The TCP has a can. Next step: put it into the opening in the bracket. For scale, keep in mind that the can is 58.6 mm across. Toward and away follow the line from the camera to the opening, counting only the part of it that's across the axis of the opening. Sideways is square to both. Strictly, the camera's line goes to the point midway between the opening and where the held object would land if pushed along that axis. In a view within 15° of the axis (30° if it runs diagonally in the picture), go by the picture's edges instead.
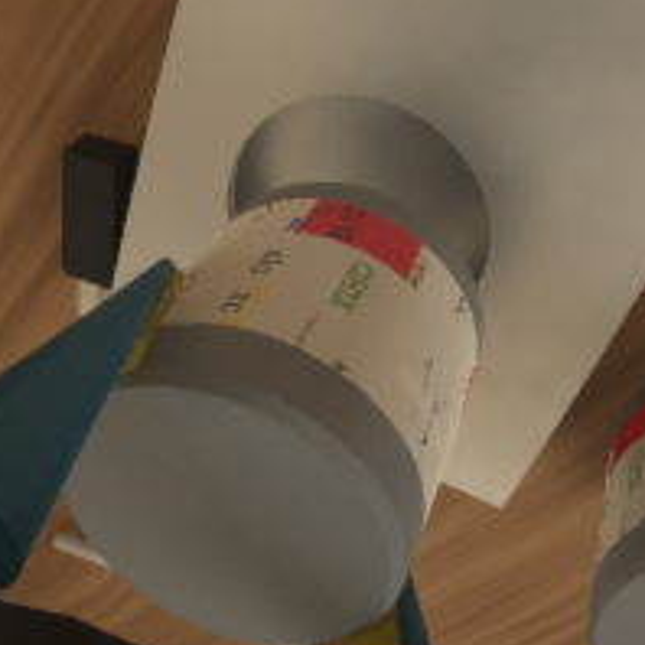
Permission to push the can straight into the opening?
No. Shift the can 8 mm left and 3 mm to the near side. Then slide it straight in.
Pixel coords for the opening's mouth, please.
[353, 225]
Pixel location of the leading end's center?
[344, 308]
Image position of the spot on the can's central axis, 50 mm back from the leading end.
[253, 465]
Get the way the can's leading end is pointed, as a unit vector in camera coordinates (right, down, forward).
[0.30, -0.43, 0.85]
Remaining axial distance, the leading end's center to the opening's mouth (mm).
24 mm
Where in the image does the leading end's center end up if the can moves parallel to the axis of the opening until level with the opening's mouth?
[376, 253]
